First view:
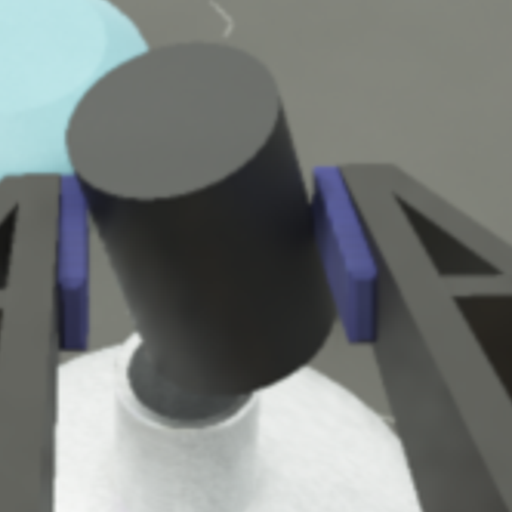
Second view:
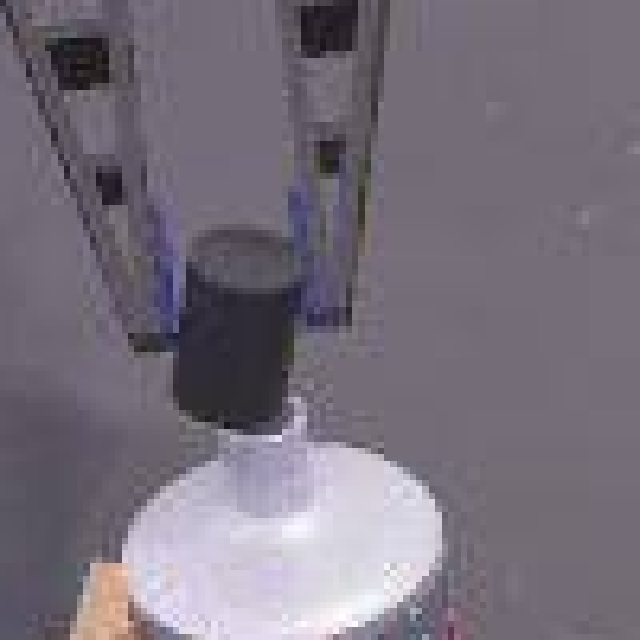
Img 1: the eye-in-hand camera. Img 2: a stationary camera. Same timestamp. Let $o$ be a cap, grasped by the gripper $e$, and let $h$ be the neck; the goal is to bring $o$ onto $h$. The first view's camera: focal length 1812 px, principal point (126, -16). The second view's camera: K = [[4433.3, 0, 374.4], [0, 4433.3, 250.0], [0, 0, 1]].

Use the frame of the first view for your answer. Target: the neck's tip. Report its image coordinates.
(187, 371)
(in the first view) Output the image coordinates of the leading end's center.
(238, 317)
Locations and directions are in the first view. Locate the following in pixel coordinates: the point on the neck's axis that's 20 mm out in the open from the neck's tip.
(189, 198)
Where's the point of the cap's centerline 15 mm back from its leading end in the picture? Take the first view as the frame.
(195, 190)
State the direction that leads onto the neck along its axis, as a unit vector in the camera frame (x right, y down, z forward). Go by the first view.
[0.01, 0.79, 0.61]
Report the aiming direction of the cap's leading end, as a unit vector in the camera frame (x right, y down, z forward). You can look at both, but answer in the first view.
[0.25, 0.75, 0.60]
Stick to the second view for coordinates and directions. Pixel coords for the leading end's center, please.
(228, 396)
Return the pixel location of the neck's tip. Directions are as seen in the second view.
(261, 415)
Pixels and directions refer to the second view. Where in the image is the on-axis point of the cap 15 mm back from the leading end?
(240, 307)
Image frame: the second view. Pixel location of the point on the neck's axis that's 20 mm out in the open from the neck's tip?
(243, 298)
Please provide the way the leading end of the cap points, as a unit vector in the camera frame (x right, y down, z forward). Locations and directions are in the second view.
[-0.13, 0.84, 0.53]
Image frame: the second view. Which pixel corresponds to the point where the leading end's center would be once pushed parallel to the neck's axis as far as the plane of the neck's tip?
(232, 424)
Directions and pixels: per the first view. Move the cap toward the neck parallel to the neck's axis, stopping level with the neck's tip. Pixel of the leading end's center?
(236, 357)
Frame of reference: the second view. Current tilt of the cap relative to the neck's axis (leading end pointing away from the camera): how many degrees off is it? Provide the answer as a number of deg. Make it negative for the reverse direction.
0
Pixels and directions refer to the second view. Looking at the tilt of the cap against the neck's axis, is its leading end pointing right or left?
Left
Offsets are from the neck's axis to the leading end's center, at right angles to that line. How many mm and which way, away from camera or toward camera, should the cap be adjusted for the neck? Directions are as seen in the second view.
1.2 mm away from the camera.
